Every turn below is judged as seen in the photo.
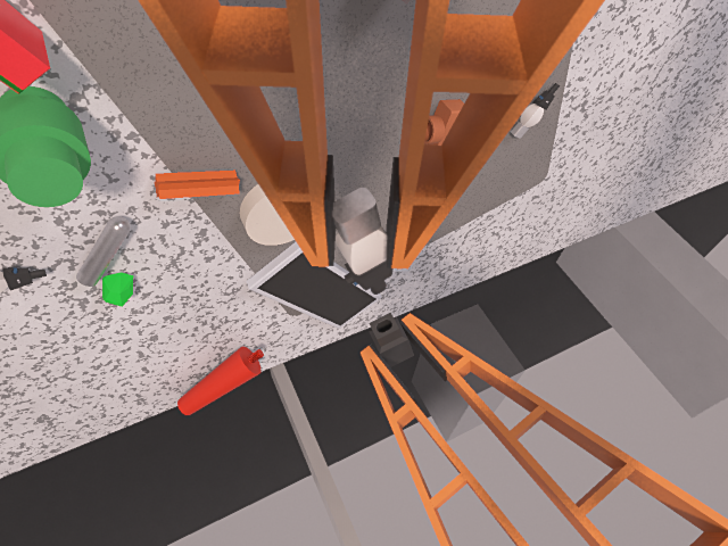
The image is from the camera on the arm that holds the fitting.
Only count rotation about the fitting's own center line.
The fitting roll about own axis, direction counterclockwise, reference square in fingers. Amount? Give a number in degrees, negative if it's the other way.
30
